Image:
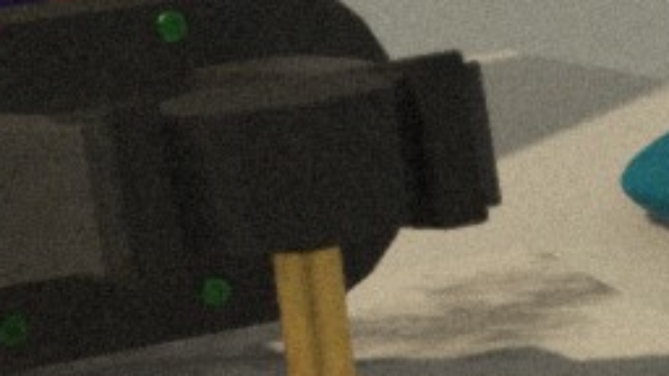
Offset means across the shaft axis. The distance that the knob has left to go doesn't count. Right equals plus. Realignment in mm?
1.5 mm
